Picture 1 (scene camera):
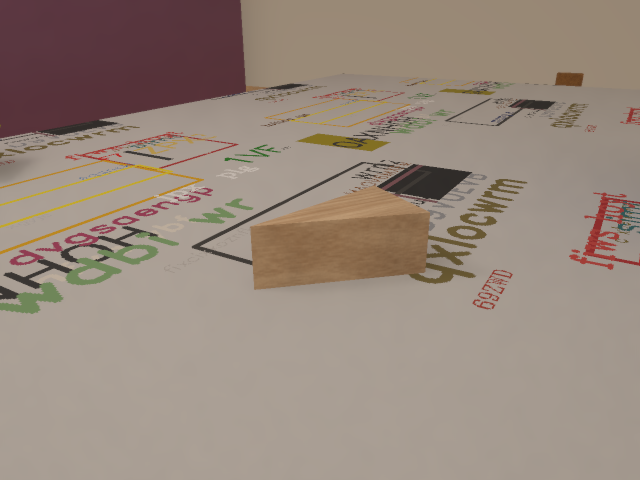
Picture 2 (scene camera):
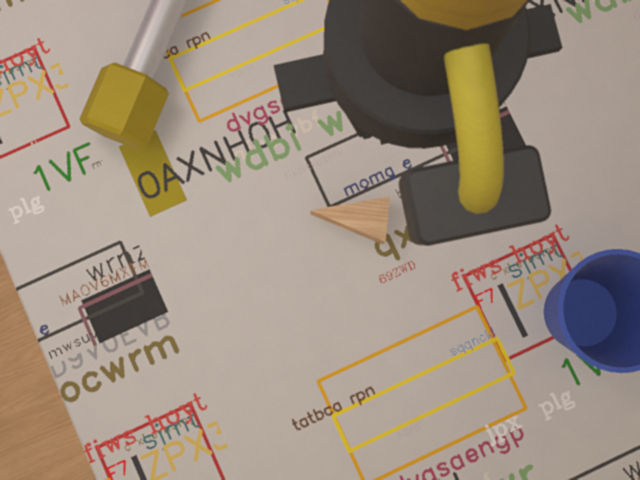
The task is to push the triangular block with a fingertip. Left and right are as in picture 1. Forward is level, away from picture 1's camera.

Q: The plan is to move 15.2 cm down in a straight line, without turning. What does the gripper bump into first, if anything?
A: Nothing
